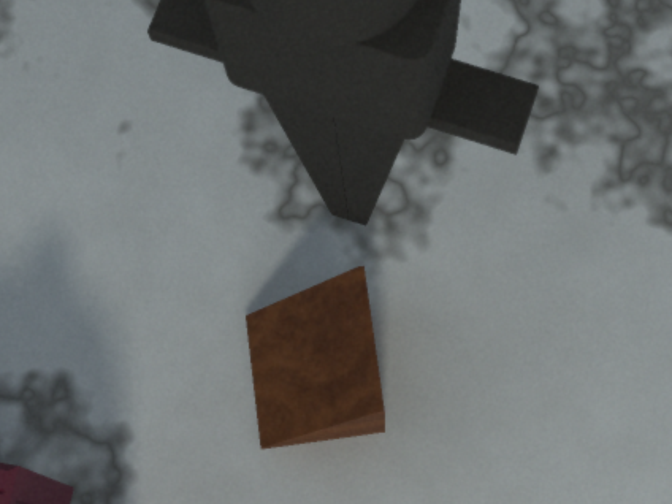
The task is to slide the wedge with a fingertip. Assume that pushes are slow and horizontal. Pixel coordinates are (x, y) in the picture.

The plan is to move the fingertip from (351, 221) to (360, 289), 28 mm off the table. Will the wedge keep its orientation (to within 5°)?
No.
